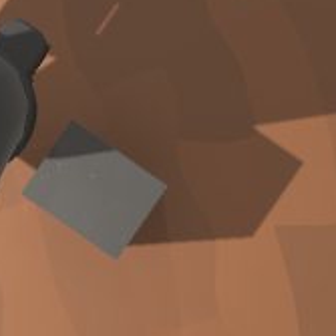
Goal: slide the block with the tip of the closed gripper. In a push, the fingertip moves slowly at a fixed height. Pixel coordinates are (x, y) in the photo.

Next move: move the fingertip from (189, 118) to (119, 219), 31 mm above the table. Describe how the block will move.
It slides, and turns clockwise by about 55° (seen from above).
